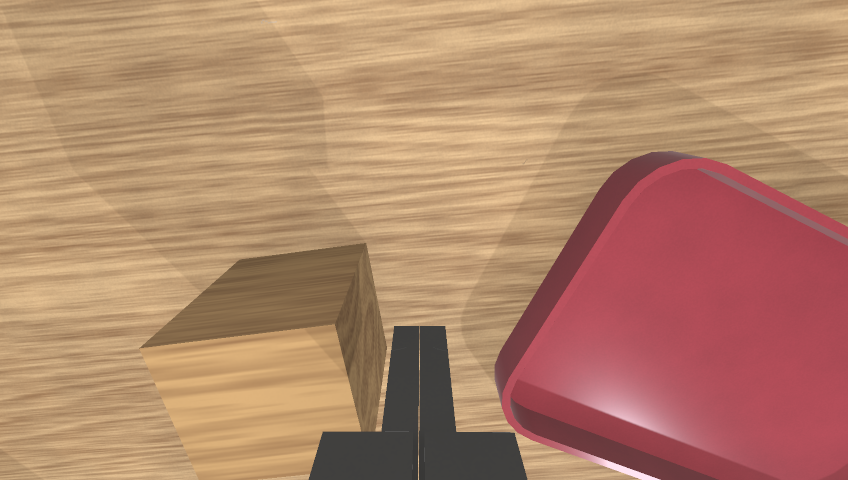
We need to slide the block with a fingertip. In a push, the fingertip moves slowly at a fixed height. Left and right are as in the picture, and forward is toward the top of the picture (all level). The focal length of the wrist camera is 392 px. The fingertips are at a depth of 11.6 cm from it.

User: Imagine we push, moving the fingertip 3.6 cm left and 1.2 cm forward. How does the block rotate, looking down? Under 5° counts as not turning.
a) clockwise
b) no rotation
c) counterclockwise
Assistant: c
